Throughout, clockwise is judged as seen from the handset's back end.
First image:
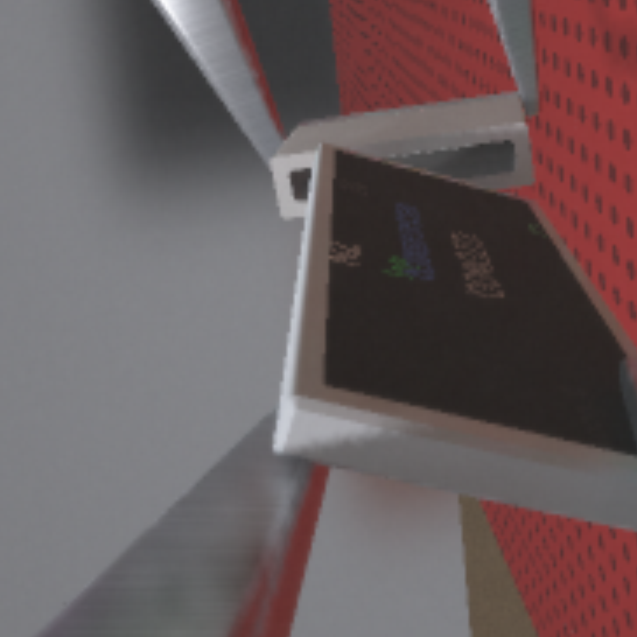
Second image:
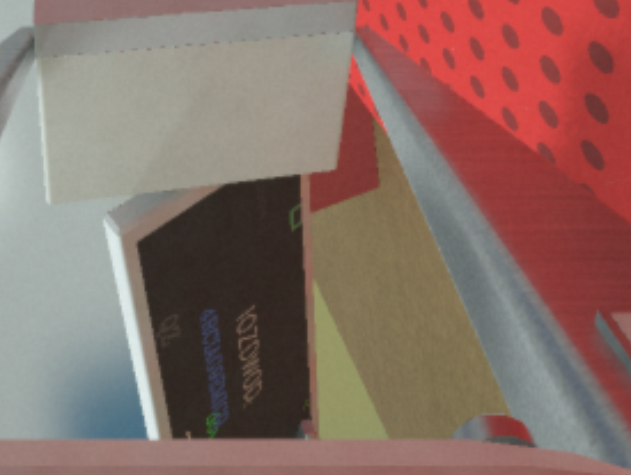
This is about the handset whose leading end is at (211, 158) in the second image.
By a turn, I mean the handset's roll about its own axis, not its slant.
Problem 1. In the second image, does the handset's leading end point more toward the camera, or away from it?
toward

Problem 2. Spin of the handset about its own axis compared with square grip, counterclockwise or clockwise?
clockwise
